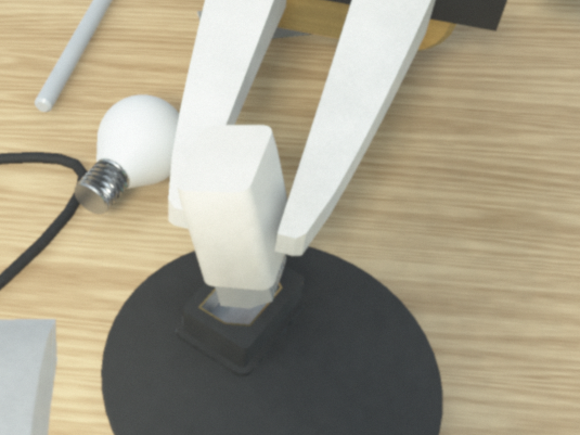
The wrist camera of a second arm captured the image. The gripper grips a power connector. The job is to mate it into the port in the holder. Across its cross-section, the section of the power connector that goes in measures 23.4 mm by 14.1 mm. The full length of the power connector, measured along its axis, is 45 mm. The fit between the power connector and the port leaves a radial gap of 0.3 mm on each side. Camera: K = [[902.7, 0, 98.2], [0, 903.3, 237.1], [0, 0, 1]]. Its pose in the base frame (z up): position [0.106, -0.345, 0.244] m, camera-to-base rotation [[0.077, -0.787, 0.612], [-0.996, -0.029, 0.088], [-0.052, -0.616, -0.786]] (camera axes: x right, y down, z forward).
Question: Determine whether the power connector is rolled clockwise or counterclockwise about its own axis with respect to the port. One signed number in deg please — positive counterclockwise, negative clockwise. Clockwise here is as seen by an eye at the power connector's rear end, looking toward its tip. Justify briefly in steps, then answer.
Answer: Across its tip, its midline runs from (232, 276) to (279, 280)
Matched to the port, that would run from (235, 271) to (276, 286)
So it's rolled about 19° counterclockwise
Answer: 19
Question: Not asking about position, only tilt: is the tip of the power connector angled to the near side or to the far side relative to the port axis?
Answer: near side
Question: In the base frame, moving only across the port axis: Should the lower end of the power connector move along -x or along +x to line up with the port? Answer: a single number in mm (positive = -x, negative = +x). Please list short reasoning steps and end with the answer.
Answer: Move right ≈ -2.7 mm, along [-0.14, -0.99, 0.00]
Move to the far side ≈ 4.3 mm, along [0.99, -0.14, 0.00]
x: -2.7 × -0.14 + 4.3 × 0.99 = 4.6 mm
Answer: -4.6
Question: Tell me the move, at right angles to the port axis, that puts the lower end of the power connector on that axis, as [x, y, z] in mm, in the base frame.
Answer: [4.6, 2.1, 0.0]
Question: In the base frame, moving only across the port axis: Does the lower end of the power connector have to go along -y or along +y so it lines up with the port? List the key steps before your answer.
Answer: Move right ≈ -2.7 mm, along [-0.14, -0.99, 0.00]
Move to the far side ≈ 4.3 mm, along [0.99, -0.14, 0.00]
y: -2.7 × -0.99 + 4.3 × -0.14 = 2.1 mm
Answer: +y
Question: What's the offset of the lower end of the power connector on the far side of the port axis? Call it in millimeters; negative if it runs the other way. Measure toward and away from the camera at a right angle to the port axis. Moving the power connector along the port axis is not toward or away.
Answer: -4.3
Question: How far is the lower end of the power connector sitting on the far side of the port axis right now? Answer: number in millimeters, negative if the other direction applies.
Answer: -4.3
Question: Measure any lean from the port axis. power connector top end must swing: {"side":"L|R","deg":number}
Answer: {"side":"R","deg":16}
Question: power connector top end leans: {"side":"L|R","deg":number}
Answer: {"side":"L","deg":16}
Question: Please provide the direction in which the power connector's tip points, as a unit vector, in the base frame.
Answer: [-0.15, -0.25, -0.96]
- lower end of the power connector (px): (255, 278)
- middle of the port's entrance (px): (244, 293)
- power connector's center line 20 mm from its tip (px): (242, 228)
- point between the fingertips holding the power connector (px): (233, 231)
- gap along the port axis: 14.4 mm
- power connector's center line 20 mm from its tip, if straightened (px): (262, 235)
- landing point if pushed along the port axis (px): (251, 306)
